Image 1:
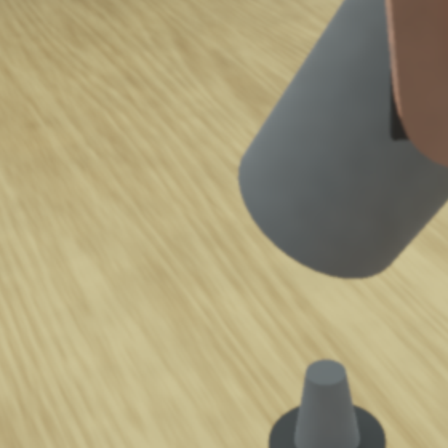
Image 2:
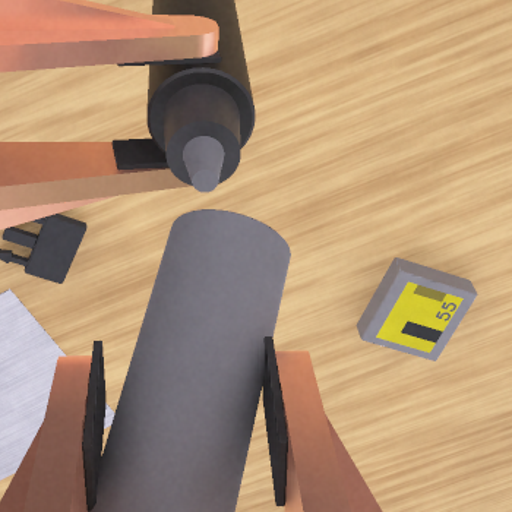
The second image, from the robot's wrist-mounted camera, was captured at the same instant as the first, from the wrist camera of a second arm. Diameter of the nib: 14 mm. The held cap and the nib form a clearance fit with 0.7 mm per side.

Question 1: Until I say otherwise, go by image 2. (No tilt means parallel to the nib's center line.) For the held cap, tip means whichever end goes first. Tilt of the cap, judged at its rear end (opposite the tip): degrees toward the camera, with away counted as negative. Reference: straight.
-28°

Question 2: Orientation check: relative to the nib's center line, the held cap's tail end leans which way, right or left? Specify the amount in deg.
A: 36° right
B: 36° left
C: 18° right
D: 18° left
D

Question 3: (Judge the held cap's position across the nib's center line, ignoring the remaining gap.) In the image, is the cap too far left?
No

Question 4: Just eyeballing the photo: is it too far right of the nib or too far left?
It's too far right.
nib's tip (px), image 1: (325,371)
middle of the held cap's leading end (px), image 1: (320,205)
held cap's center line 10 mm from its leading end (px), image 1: (373,136)
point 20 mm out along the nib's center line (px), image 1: (322,200)
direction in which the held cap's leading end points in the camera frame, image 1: [-0.49, 0.57, 0.67]
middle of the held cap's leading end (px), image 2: (231,241)
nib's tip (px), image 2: (205,181)
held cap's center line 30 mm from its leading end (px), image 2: (177,447)
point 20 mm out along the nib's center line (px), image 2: (209,250)
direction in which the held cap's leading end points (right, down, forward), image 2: [0.24, -0.80, 0.55]
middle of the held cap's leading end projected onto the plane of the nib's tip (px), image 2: (224,180)
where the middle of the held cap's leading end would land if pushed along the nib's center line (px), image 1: (323,353)
